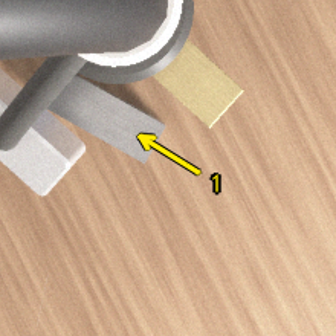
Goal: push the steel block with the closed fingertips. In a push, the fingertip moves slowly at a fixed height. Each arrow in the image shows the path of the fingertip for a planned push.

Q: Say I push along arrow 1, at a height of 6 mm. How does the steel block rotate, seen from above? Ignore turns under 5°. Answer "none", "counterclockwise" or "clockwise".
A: none
